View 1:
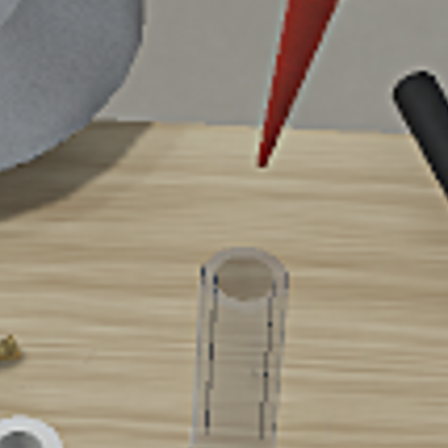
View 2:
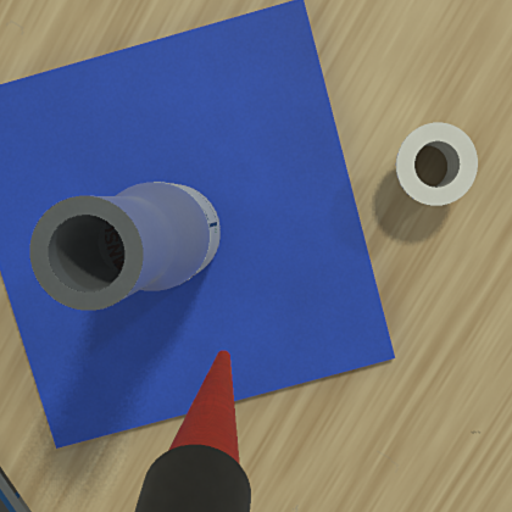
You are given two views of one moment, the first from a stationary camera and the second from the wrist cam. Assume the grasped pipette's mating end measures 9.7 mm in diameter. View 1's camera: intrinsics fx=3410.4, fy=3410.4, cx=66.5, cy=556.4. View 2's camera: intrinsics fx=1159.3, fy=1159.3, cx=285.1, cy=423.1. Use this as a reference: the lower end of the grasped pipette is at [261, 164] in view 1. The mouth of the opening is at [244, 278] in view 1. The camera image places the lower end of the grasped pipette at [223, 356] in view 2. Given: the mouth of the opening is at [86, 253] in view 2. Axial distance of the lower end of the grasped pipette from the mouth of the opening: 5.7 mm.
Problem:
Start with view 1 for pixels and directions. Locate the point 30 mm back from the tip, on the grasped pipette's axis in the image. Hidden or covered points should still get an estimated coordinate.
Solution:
[300, 40]
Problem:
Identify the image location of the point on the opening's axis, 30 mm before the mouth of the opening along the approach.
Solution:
[252, 163]
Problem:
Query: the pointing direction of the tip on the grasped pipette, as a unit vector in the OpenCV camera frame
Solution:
[-0.20, 0.68, 0.70]
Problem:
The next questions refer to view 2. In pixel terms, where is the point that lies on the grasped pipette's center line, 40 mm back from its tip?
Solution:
[200, 476]
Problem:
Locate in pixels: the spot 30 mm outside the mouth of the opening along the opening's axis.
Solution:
[42, 264]
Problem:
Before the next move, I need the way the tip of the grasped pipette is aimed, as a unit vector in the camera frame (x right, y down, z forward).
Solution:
[0.02, -0.39, 0.92]
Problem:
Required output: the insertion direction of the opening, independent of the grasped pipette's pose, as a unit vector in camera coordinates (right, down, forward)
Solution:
[0.01, -0.19, 0.98]
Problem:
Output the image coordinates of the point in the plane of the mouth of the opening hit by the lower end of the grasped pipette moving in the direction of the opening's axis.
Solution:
[226, 351]
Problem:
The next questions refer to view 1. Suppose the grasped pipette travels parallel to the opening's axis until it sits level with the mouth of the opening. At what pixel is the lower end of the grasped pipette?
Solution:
[259, 185]
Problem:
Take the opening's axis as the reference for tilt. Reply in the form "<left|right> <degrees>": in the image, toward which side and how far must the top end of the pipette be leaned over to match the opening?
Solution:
left 10
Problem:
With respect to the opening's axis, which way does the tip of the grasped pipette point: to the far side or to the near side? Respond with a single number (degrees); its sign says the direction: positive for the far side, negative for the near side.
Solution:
-6
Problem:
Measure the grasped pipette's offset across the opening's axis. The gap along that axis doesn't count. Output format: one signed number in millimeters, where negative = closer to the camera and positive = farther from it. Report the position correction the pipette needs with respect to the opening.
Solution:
-25
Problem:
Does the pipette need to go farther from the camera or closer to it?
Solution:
Closer to the camera, by 25 mm.
